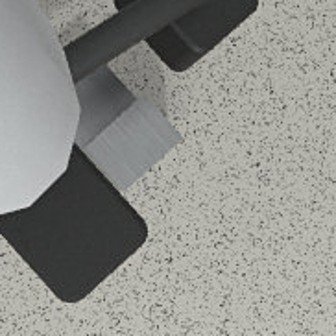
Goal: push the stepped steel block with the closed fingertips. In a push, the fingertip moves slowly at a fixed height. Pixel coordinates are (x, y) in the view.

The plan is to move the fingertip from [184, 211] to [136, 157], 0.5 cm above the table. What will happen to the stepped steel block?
It slides along with almost no turn.
